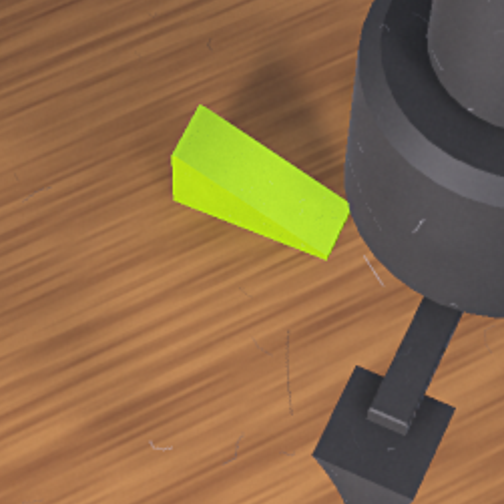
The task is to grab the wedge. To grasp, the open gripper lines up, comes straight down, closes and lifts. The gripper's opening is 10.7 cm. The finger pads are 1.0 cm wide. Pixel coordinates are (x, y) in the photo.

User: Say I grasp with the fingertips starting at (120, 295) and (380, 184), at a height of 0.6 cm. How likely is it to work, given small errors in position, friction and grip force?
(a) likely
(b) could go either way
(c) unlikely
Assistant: c
